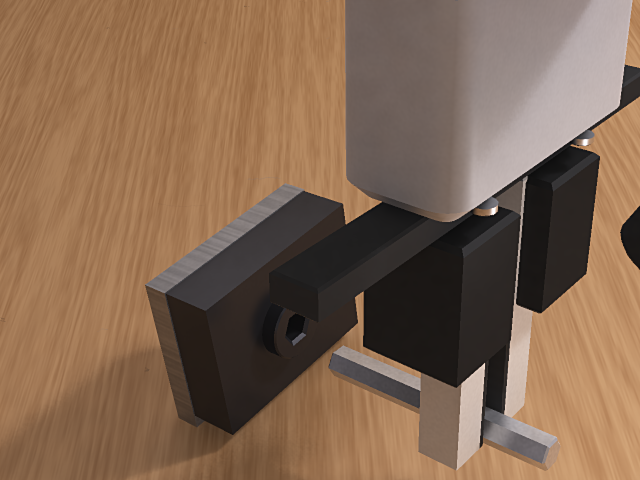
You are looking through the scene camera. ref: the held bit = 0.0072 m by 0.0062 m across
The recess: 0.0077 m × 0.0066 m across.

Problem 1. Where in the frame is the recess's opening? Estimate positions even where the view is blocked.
(297, 326)
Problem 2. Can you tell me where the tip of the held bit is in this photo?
(337, 359)
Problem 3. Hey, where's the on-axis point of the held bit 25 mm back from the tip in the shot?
(429, 400)
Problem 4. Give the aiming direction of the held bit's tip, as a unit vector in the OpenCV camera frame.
[-0.77, -0.28, 0.58]
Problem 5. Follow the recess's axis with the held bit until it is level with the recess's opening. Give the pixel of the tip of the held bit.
(285, 337)
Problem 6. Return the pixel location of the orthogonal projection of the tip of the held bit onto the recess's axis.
(349, 348)
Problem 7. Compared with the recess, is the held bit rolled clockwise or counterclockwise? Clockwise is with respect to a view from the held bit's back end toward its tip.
Clockwise
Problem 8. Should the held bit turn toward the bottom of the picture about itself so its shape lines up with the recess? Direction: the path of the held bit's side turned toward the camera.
Yes
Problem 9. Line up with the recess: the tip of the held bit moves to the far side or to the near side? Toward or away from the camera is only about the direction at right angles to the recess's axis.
Far side
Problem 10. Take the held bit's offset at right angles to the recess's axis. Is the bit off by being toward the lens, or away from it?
Toward the lens, 3 mm.
